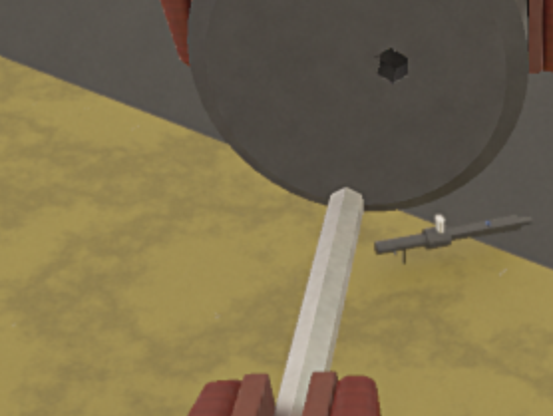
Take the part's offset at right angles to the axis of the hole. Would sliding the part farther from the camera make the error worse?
Yes
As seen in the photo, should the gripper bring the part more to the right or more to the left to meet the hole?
It should bring it more to the right.
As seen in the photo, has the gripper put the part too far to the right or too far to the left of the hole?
It has put it too far to the left.
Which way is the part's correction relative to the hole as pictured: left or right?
Right
